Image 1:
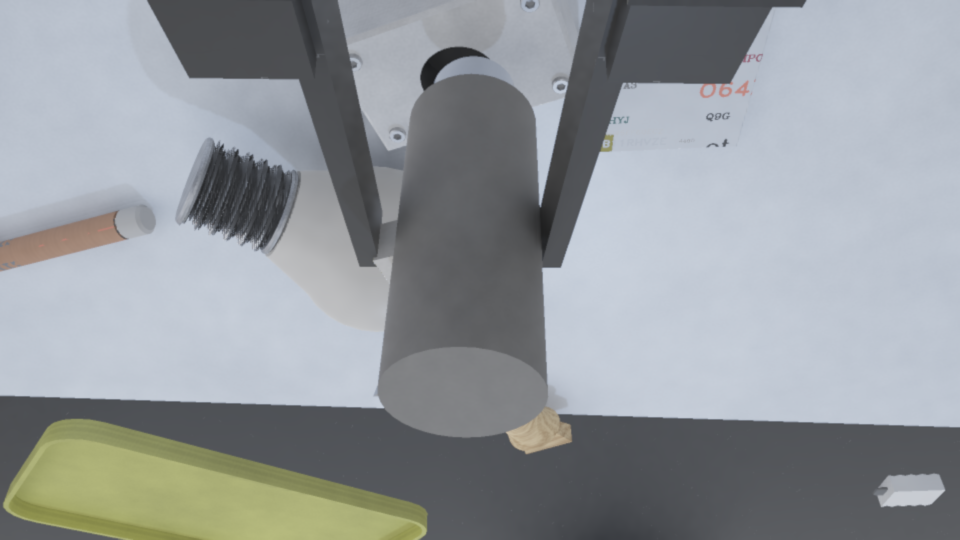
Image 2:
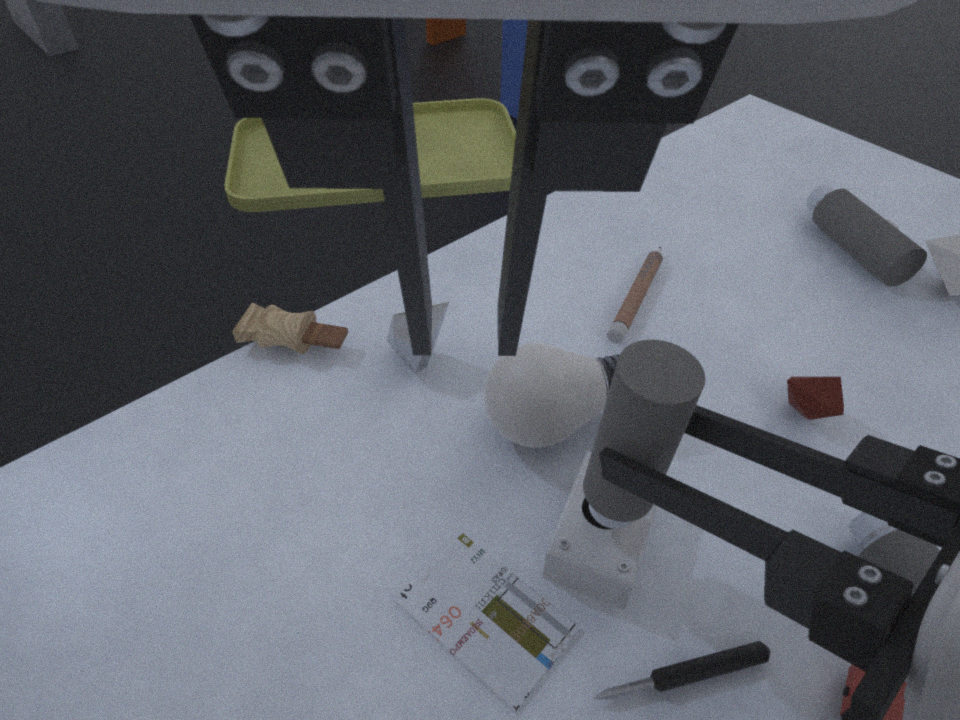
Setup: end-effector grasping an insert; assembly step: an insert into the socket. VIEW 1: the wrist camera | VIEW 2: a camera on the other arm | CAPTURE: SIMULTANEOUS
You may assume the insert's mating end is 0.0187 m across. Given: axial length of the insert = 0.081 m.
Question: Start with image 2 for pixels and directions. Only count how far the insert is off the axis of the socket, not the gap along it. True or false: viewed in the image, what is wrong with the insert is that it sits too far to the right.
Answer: True
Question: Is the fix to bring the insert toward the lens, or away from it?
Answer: Away from the lens, 5.3 mm.
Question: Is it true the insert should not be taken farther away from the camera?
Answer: No
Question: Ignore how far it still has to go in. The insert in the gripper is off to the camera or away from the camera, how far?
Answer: To the camera, 5.3 mm.
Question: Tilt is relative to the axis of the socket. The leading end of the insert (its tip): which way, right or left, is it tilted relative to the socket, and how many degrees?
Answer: Left, 3°
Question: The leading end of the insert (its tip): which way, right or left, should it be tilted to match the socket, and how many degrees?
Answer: Right, 3°
